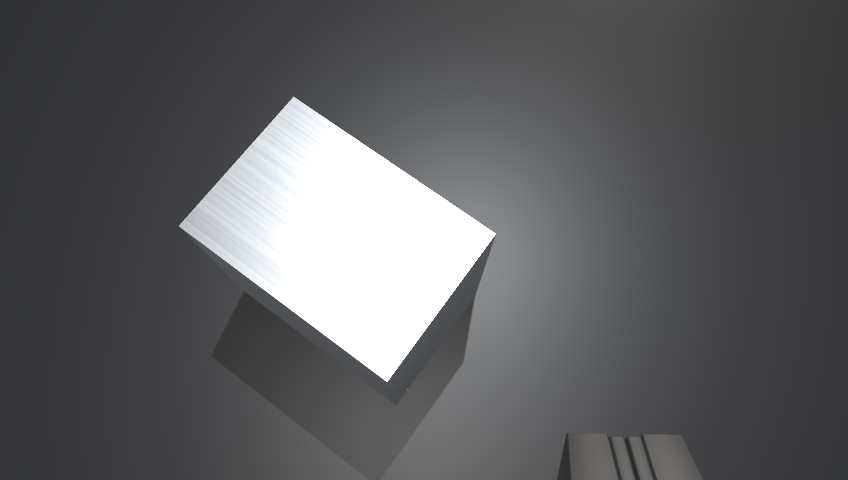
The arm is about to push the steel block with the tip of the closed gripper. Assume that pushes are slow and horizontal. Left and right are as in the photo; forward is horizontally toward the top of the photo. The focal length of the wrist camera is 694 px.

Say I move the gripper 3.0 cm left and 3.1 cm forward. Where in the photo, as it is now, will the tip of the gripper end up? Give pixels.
(422, 275)

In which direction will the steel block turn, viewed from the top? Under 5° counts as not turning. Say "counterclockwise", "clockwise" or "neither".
counterclockwise
